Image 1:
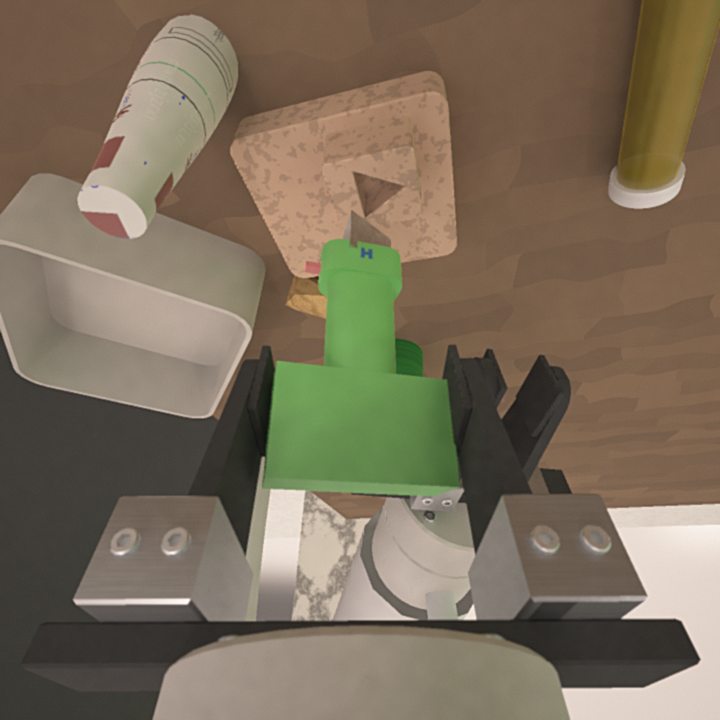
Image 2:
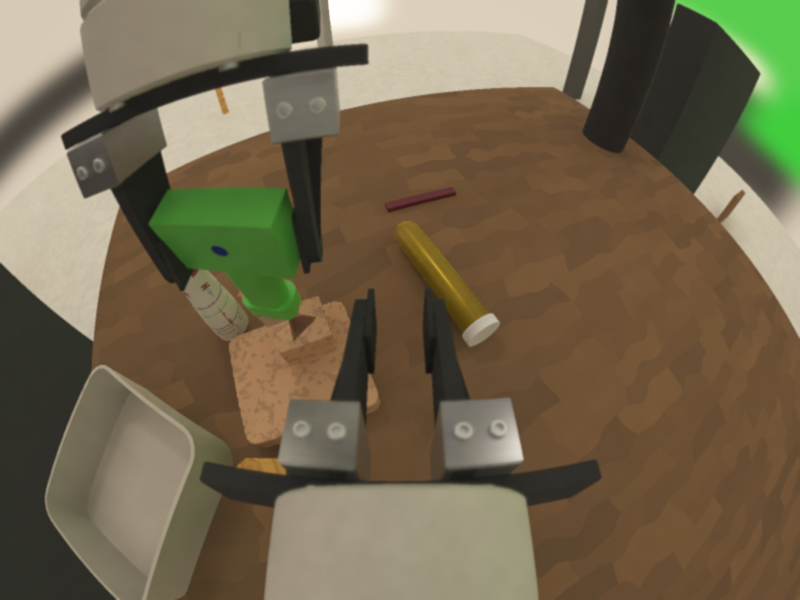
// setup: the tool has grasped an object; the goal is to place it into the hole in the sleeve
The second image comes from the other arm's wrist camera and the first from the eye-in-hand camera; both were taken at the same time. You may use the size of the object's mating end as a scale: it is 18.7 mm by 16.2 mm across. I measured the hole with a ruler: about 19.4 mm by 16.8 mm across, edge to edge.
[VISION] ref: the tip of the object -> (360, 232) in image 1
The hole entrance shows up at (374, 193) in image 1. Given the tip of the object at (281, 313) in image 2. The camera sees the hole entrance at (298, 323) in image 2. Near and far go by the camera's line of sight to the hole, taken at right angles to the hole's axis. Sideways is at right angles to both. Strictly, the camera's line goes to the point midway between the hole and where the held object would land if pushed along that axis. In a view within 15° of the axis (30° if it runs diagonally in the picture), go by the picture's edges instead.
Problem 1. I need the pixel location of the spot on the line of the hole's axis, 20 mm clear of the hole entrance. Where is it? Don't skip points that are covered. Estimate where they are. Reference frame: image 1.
(373, 229)

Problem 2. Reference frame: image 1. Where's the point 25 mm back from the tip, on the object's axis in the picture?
(360, 292)

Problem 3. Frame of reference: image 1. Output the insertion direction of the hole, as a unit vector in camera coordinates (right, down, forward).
[0.03, -0.83, 0.56]

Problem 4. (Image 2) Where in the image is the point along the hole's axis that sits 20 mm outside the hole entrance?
(288, 304)

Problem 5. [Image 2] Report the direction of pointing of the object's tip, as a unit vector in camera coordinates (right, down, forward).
[-0.05, 0.42, 0.91]

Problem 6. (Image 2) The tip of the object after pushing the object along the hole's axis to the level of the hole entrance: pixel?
(291, 328)

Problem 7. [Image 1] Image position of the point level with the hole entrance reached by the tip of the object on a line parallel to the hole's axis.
(361, 200)

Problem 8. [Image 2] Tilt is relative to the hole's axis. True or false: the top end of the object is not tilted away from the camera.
True

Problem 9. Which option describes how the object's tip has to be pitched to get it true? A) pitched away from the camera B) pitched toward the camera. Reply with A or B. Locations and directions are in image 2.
B

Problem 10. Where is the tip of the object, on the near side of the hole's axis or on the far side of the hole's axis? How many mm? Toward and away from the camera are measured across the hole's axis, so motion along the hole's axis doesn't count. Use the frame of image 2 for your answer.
near side, 1 mm

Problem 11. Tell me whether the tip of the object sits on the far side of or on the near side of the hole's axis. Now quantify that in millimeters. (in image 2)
near side, 1 mm

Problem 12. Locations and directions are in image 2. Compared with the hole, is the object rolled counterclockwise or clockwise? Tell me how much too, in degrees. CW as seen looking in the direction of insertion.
clockwise, 28°

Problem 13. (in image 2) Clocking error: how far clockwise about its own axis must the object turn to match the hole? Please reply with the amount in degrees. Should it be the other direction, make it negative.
-28
